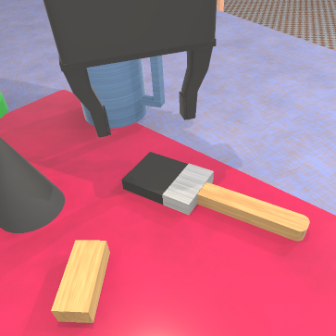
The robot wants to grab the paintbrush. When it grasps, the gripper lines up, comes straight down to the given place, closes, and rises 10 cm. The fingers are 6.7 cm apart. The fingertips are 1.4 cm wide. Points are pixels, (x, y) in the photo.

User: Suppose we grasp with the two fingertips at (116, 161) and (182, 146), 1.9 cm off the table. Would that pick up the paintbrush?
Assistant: No
